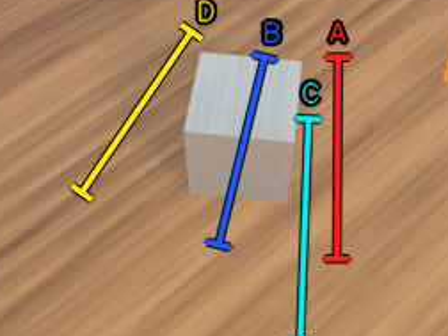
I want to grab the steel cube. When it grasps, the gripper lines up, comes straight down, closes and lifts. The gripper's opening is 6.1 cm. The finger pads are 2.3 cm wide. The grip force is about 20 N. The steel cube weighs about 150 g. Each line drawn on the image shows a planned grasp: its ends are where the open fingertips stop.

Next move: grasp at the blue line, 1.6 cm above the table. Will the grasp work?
Yes
